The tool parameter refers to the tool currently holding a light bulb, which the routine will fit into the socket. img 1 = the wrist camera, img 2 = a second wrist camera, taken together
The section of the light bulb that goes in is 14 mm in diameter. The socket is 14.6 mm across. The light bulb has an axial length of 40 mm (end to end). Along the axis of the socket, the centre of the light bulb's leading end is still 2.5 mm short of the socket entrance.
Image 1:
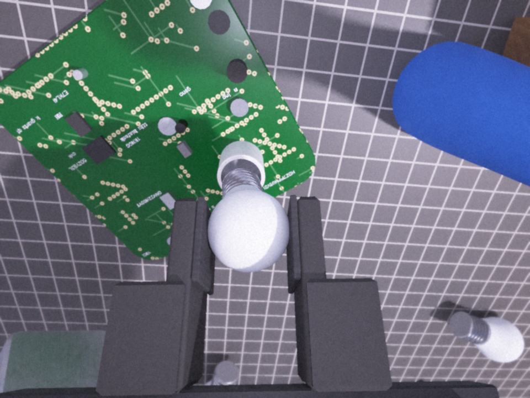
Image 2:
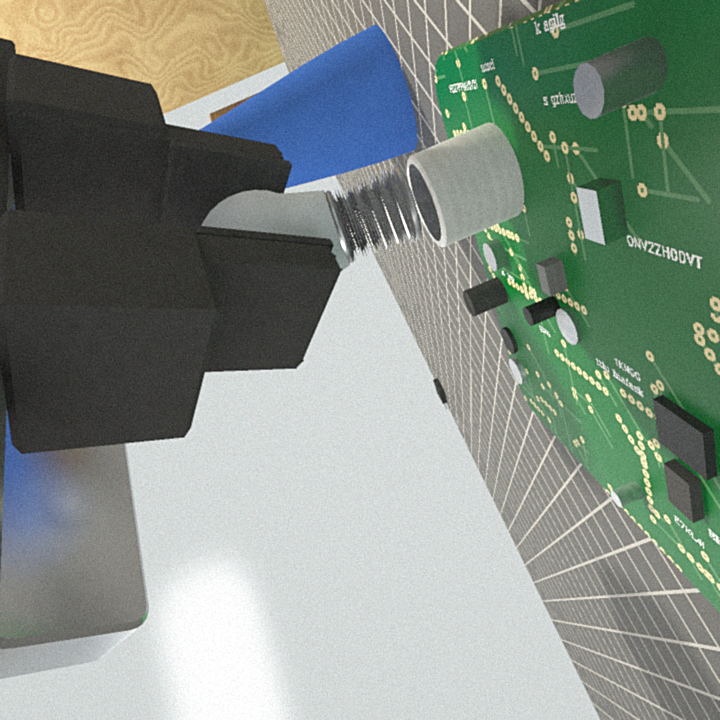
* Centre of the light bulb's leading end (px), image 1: (241, 185)
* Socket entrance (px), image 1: (241, 177)
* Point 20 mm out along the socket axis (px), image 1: (240, 205)
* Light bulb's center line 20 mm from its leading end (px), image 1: (246, 214)
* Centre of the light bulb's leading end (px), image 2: (410, 201)
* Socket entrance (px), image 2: (424, 203)
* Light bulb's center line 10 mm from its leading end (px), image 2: (358, 220)
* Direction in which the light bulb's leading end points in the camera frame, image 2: [0.94, -0.32, -0.07]
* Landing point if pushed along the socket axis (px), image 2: (423, 196)
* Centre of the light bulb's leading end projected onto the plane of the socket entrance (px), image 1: (241, 181)

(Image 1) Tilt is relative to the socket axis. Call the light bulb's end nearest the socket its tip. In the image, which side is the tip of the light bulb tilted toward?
Left

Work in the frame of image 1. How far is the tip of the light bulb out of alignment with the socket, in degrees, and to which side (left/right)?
5 degrees, left

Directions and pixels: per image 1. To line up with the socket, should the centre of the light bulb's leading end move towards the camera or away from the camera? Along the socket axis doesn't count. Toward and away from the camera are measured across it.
Towards
